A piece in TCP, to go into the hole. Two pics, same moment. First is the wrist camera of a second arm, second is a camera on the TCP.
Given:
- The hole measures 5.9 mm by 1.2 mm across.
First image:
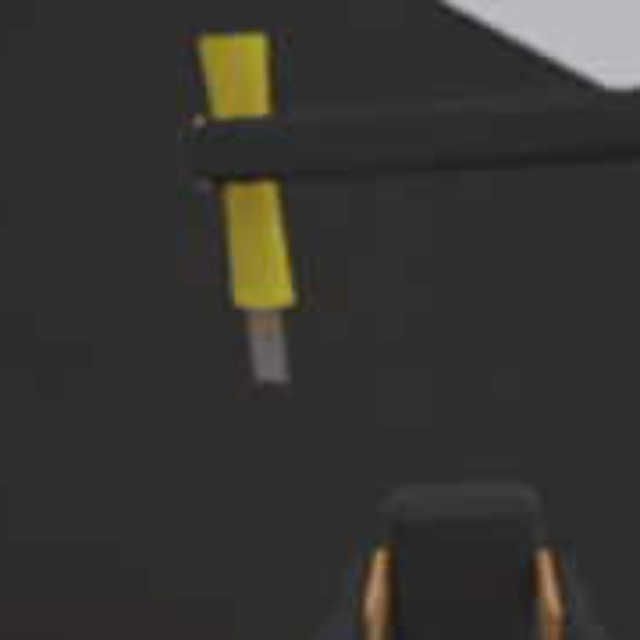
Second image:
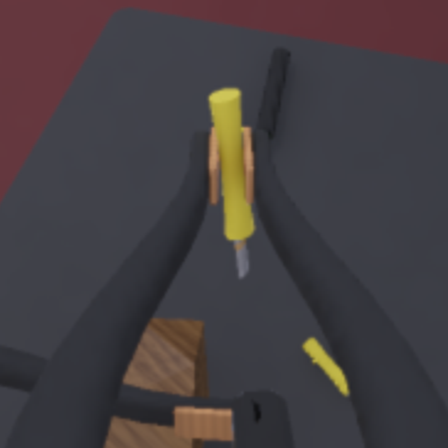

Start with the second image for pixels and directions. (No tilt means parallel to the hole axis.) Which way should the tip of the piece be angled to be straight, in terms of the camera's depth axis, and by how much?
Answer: Away from the camera, 3°

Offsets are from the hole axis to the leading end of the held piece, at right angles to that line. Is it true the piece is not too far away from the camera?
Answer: No

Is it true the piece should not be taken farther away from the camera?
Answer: Yes

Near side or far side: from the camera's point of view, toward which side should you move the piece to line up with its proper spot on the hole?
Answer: Near side

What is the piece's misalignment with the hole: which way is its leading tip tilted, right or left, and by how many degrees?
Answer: Right, 5 degrees

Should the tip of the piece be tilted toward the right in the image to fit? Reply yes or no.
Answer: no

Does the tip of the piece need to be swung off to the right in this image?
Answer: No.

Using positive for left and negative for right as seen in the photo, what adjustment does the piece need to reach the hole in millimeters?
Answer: -2.4 mm

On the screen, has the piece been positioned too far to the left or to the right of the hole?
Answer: It has been positioned too far to the left.

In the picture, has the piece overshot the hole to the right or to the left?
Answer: It has overshot to the left.

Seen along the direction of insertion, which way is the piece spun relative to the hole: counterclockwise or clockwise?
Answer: It's spun clockwise.

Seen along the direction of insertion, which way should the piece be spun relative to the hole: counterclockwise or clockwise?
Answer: It should be spun counterclockwise.
